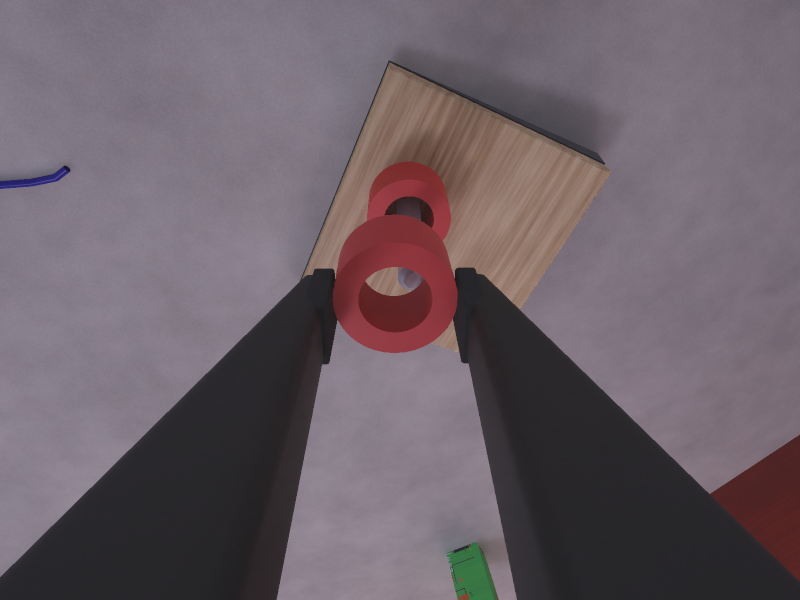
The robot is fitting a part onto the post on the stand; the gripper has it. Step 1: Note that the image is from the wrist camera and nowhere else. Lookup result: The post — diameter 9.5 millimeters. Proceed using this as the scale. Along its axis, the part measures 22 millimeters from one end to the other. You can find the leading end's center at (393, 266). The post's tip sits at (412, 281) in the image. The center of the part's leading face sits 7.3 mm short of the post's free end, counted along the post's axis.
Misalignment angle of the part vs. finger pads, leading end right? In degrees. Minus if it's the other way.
-1.0
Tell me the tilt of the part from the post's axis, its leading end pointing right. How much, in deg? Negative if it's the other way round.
-1.2
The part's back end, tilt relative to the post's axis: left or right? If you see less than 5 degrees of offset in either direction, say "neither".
neither
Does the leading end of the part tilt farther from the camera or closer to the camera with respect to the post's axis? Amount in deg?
4.2 degrees farther
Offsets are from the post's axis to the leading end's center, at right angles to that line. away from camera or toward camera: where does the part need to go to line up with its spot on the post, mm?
away from camera, 9.5 mm
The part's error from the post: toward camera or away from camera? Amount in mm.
Toward camera, 9.5 mm.
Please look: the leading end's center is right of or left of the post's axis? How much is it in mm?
5.7 mm left
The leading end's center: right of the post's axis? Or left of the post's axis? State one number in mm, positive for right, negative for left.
-5.7
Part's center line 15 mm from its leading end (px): (394, 289)
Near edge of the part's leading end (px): (391, 214)
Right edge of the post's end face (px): (420, 280)
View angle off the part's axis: 24.6 degrees
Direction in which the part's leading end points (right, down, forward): [-0.04, -0.46, 0.89]
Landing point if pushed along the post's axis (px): (393, 255)
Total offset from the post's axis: 11.1 mm
